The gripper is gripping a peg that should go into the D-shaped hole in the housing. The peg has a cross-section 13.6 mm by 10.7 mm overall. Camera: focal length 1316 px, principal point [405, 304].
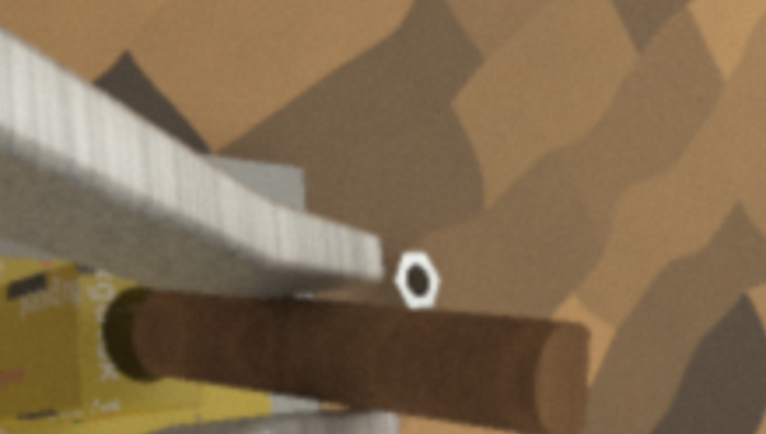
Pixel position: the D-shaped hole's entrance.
[144, 334]
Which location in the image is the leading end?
[169, 331]
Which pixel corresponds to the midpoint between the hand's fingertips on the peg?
[330, 351]
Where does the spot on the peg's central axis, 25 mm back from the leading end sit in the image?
[286, 346]
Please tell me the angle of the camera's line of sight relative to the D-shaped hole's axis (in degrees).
34
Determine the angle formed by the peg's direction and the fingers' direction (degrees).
74
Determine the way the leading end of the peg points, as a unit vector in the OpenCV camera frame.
[-0.76, -0.07, 0.65]
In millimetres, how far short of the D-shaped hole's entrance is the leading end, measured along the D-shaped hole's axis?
3 mm
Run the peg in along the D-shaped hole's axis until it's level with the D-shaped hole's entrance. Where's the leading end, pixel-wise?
[157, 334]
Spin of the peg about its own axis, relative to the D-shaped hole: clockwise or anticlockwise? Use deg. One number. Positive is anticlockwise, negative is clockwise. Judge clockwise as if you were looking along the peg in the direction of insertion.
2
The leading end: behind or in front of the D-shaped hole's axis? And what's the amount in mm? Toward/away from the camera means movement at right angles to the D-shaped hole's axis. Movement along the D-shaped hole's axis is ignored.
2 mm behind
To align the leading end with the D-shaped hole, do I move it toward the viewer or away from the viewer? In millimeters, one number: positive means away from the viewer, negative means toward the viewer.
-2
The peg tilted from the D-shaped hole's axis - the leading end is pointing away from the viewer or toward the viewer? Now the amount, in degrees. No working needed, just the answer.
2° toward
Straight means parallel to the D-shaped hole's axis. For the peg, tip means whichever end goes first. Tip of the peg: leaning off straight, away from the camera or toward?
Toward
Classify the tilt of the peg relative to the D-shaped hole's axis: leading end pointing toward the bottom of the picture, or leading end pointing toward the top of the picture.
up
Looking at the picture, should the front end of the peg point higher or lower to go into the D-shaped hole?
lower
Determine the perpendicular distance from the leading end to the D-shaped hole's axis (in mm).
2
